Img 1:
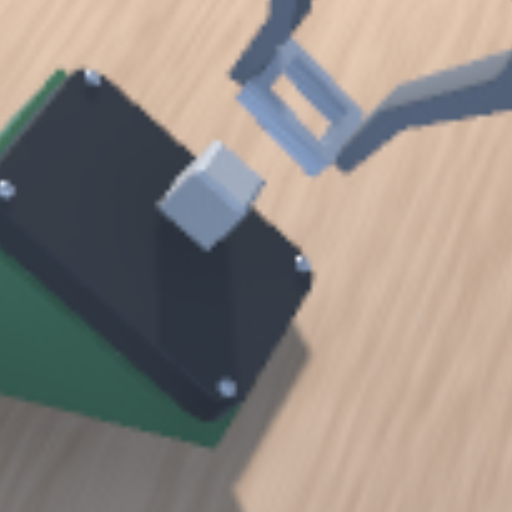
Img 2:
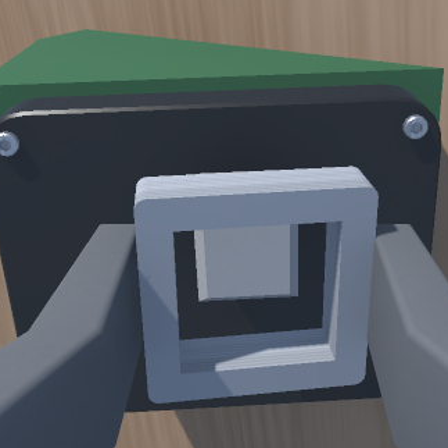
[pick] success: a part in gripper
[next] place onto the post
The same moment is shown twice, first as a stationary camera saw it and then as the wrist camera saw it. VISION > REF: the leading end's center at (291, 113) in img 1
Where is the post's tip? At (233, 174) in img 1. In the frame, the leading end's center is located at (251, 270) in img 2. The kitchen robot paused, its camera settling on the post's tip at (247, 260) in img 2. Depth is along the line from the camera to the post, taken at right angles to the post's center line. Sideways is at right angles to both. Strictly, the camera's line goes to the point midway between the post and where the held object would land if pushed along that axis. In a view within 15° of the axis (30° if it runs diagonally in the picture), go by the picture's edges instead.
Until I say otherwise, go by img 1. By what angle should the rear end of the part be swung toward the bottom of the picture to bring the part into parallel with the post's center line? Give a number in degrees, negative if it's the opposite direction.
-5
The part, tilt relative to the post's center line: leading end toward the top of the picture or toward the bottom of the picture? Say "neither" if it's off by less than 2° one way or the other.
up
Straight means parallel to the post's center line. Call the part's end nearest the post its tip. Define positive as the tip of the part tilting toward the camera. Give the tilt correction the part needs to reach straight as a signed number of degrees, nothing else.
-2
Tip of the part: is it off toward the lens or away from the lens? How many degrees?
Toward the lens, 2°
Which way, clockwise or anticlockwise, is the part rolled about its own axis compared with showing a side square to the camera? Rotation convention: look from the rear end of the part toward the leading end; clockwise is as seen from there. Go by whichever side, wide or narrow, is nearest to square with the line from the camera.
anticlockwise
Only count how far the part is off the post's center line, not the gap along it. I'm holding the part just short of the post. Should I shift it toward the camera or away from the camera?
I should shift it toward the camera.
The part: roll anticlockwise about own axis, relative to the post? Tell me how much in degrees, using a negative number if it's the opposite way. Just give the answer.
-1
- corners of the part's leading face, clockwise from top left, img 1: (272, 49), (346, 128), (311, 180), (234, 98)
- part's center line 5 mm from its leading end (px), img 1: (305, 103)
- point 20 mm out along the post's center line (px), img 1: (282, 129)
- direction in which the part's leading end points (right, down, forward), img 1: [-0.55, 0.49, 0.68]
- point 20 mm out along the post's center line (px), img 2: (253, 336)
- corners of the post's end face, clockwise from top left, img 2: (202, 224), (289, 220), (290, 294), (207, 298)
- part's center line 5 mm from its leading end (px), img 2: (256, 291)
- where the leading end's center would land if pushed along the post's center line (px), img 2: (245, 207)
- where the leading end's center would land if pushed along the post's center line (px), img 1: (246, 156)
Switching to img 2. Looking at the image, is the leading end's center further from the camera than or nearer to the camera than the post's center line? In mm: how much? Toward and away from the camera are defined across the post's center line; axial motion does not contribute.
nearer, 9.4 mm
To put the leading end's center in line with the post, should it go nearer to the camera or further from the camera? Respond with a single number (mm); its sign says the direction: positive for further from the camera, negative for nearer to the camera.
9.4
